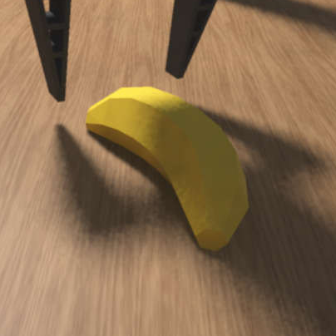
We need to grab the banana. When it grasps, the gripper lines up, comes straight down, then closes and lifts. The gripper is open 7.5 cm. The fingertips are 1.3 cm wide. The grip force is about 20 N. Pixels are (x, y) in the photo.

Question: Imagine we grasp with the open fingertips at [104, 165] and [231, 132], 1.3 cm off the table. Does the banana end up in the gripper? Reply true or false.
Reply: true
